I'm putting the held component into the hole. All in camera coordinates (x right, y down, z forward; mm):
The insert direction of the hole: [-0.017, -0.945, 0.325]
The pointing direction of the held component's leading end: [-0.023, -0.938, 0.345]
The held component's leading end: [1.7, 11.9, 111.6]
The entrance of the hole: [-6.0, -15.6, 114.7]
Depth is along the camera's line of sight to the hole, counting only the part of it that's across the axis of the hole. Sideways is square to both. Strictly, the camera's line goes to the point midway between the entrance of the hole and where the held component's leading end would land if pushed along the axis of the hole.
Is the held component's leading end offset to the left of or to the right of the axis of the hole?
Right
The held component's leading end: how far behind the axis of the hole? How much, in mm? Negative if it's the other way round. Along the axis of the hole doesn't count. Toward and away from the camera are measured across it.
6.0
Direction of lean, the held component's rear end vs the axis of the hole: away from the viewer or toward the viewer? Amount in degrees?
Toward, 1°
